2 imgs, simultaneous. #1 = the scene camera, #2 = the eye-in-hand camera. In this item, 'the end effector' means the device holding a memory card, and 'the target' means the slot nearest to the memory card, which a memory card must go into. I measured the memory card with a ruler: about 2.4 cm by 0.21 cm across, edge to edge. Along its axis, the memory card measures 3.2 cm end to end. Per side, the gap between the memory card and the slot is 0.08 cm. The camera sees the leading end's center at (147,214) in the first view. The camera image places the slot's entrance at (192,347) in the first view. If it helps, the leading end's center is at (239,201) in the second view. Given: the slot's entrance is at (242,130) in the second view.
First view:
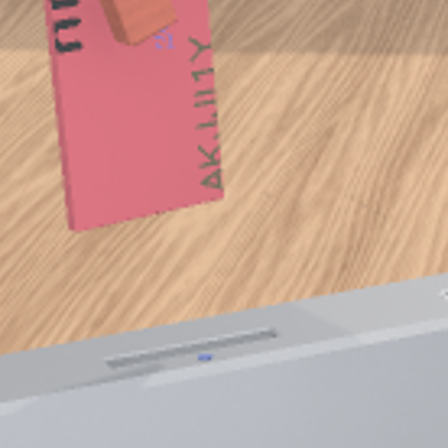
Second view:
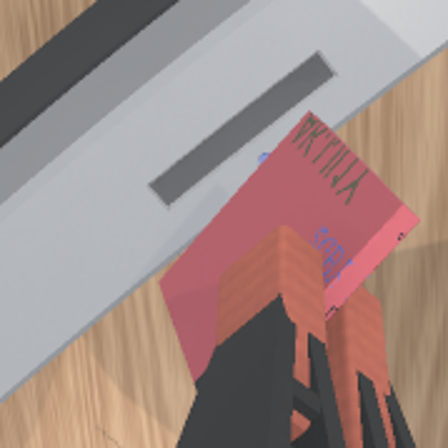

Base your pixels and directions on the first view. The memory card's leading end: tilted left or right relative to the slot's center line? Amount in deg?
1° right
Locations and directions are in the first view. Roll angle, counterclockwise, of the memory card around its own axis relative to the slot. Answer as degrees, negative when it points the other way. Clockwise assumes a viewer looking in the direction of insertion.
11
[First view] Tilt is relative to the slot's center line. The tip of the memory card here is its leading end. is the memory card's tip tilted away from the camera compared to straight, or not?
no
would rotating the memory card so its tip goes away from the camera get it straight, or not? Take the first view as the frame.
yes
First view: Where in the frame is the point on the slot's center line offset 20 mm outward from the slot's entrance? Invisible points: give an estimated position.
(183,214)
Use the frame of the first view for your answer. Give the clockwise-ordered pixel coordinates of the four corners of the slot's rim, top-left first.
(104,358), (270,327), (279,335), (112,367)
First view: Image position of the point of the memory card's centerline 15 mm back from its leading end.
(137,108)
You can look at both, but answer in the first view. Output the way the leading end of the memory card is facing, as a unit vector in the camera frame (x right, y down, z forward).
[0.05, 0.92, 0.38]
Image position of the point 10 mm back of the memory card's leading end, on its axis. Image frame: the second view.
(258,232)
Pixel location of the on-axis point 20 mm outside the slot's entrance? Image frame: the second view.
(284,184)
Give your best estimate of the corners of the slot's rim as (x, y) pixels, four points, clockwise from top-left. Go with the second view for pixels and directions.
(149,186), (318,53), (335,76), (168,207)
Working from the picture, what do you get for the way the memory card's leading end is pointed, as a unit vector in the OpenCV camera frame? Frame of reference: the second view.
[-0.26, -0.53, 0.81]
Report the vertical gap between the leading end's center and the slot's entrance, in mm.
20.3
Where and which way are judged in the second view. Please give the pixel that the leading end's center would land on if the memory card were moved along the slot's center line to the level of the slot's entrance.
(202,144)
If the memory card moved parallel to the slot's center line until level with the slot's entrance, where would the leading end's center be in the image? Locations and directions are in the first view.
(157,349)
